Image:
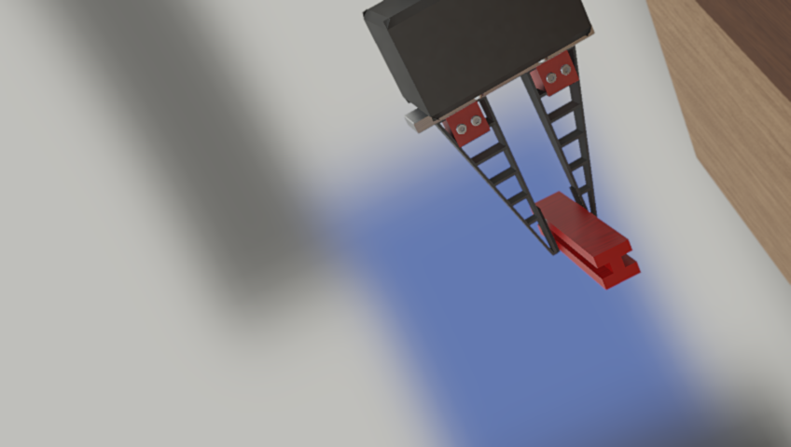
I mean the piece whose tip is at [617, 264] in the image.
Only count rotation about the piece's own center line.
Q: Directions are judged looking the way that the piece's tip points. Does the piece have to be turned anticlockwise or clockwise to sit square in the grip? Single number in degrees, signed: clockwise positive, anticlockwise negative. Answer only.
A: 3
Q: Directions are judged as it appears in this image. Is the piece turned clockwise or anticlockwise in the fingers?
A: clockwise
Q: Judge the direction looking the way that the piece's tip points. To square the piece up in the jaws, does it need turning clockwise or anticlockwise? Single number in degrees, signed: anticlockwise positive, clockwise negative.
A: -3
